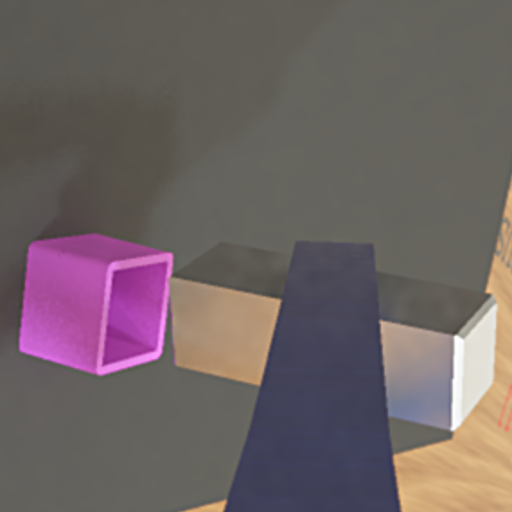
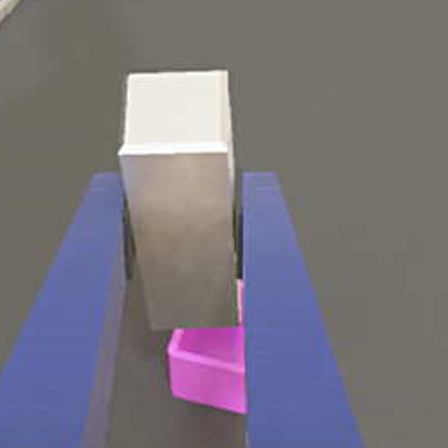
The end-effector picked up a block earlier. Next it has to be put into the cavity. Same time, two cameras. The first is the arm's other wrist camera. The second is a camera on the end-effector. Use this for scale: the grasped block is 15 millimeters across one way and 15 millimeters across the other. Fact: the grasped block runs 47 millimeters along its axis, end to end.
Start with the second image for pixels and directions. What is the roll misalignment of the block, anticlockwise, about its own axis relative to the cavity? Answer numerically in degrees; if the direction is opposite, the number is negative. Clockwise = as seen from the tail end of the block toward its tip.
16
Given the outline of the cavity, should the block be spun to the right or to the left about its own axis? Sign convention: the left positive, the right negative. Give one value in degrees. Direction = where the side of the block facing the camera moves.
16
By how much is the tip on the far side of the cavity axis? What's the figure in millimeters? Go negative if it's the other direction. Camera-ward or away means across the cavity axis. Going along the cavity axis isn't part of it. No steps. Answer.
-1
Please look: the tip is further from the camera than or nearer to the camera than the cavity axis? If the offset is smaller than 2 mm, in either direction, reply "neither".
neither
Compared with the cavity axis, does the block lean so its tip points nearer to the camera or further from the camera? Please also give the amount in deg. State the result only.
Nearer, 1°
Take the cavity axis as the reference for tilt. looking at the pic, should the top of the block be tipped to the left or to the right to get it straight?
right
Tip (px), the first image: (194, 301)
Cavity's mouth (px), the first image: (135, 312)
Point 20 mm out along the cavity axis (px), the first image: (242, 341)
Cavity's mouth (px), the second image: (230, 323)
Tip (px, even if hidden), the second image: (196, 294)
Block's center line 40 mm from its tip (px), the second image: (178, 141)
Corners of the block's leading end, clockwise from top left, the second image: (159, 263), (234, 261), (235, 325), (156, 328)
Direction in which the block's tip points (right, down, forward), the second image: [0.04, 0.60, 0.80]
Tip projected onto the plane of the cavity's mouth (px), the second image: (198, 331)
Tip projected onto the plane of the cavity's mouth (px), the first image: (128, 284)
